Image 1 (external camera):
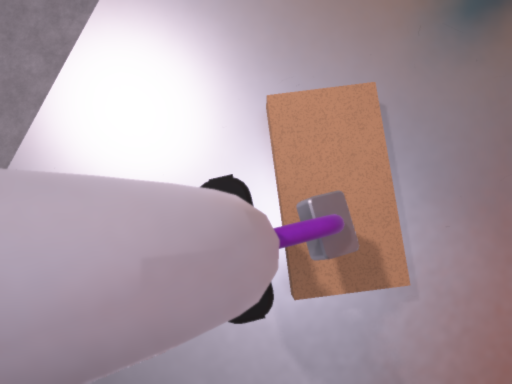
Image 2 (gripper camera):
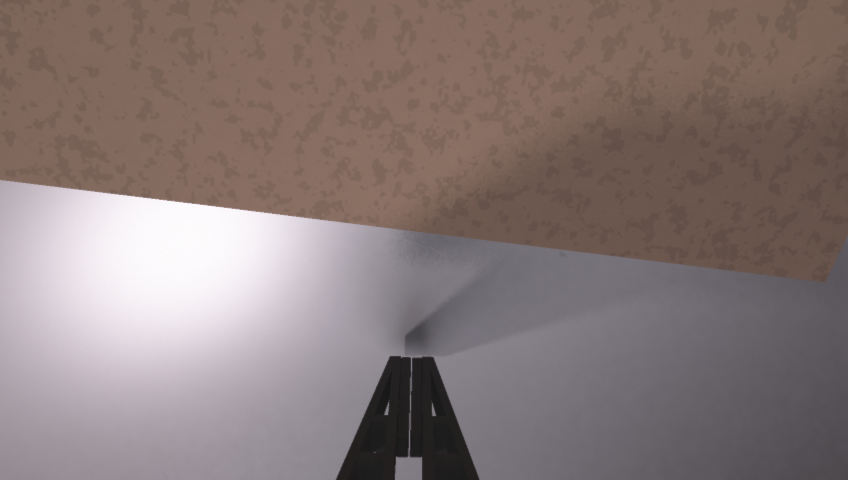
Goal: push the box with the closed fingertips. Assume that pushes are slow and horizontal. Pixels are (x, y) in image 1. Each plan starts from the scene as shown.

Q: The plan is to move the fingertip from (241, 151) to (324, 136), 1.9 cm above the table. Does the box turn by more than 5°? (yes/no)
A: yes

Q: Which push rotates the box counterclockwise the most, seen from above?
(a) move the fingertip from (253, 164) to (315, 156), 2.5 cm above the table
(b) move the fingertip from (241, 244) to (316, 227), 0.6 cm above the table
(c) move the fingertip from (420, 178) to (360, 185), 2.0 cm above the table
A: (b)

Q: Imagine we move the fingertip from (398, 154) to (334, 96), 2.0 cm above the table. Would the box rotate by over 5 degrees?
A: Yes.

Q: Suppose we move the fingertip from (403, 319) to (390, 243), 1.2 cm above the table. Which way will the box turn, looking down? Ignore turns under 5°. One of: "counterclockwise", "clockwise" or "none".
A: counterclockwise

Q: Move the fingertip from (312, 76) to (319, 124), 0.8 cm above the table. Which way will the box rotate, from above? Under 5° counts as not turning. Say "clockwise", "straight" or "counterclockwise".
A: straight
